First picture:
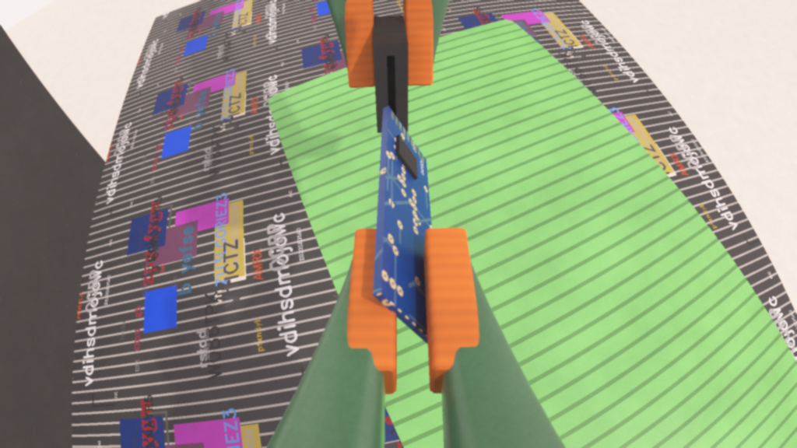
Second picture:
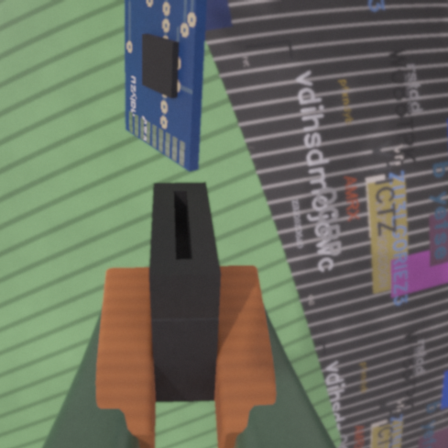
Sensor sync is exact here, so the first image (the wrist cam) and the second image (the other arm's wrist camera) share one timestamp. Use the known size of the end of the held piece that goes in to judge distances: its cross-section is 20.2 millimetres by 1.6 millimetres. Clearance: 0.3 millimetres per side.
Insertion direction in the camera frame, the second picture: [0.02, 0.83, 0.55]
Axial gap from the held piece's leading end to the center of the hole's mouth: 8 mm
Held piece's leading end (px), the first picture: (405, 134)
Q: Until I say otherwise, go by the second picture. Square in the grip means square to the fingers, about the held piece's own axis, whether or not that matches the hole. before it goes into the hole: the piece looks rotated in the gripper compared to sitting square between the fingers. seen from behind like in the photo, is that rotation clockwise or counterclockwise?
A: counterclockwise
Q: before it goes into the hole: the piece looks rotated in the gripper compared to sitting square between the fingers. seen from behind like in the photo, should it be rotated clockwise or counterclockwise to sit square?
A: clockwise
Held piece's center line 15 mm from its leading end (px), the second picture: (160, 54)
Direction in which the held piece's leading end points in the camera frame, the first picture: [0.00, -0.70, 0.71]
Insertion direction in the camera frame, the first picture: [-0.04, -0.71, 0.70]
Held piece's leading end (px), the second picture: (158, 148)
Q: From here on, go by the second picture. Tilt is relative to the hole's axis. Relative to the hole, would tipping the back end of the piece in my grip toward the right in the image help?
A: No
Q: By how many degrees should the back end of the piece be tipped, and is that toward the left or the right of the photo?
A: 2°, toward the left.
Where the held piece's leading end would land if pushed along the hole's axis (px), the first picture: (404, 119)
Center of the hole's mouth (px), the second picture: (182, 221)
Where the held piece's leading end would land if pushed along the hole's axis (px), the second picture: (159, 193)
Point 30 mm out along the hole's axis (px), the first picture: (395, 154)
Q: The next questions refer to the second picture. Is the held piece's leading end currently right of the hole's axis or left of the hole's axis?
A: Left
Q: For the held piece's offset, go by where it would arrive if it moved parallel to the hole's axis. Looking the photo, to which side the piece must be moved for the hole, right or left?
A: Right
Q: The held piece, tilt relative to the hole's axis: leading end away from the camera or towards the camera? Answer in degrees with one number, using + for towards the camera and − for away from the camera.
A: -1
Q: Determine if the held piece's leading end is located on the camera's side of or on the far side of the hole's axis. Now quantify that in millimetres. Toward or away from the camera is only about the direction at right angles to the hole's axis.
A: 10 mm to the far side
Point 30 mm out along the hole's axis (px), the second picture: (179, 10)
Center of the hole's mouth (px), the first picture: (391, 90)
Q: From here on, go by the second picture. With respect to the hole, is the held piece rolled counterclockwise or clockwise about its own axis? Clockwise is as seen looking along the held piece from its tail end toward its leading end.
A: Counterclockwise
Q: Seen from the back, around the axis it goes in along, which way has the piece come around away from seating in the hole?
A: Counterclockwise
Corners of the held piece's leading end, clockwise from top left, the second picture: (125, 130), (133, 129), (198, 170), (189, 172)
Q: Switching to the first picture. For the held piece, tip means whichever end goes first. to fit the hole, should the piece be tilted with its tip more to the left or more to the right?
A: left
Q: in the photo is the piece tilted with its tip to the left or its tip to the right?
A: right
